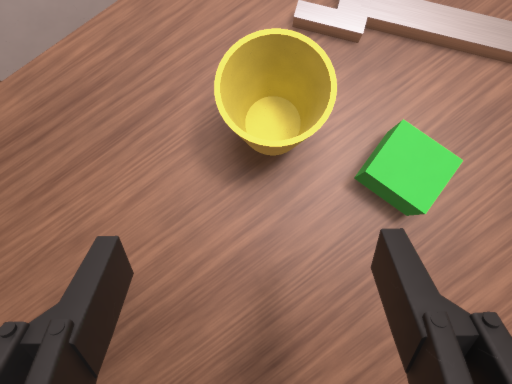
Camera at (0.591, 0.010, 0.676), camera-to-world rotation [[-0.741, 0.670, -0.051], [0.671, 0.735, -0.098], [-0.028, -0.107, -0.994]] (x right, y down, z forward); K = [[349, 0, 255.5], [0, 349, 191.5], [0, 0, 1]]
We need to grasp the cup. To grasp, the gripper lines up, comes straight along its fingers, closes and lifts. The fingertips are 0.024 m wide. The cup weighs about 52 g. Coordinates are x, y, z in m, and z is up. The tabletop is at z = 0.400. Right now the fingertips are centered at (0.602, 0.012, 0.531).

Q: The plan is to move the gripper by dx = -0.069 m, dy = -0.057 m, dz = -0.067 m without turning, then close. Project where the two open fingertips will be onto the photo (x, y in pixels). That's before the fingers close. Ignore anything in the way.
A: (194, 105) and (356, 99)

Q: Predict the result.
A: It's held firmly, and lifts cleanly.
